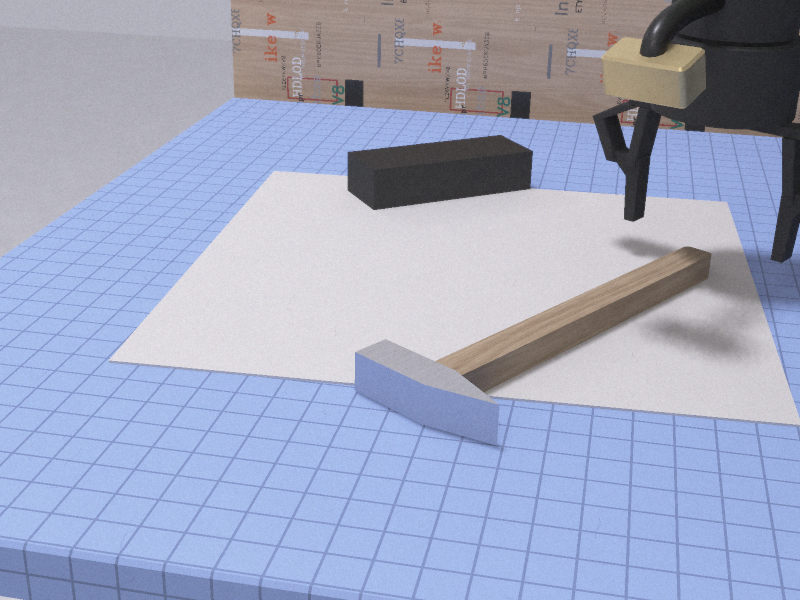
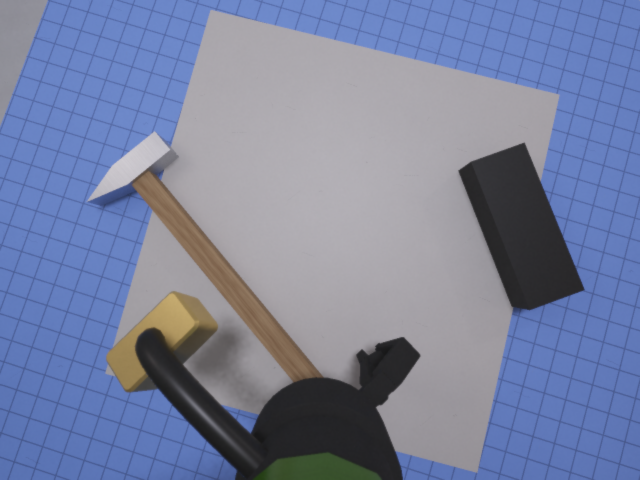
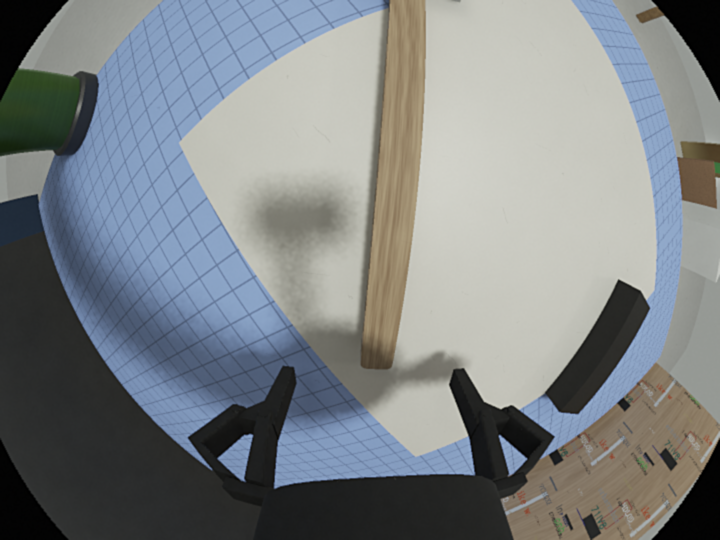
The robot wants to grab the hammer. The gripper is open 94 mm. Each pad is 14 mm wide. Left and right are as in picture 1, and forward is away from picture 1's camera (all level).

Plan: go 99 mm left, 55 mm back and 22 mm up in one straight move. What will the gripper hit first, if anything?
Nothing
